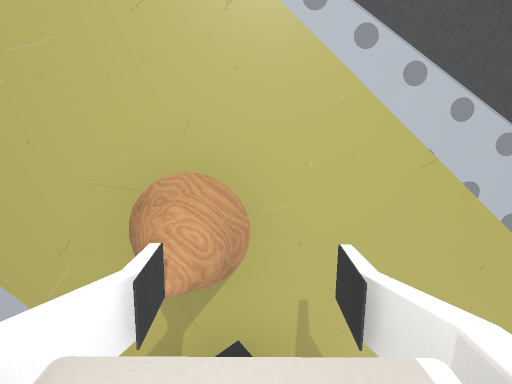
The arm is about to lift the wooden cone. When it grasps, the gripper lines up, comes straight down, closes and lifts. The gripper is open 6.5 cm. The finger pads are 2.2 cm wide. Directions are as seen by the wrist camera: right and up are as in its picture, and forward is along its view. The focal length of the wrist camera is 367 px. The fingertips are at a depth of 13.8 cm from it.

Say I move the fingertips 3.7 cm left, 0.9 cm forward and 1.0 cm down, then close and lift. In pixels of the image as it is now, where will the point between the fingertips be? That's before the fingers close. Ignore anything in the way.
(158, 289)

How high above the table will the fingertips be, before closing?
7.1 cm

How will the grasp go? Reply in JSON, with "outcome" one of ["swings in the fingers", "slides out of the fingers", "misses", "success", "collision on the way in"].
{"outcome": "success"}

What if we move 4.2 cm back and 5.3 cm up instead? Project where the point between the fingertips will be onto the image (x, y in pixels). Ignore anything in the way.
(248, 102)

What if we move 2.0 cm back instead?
(249, 284)
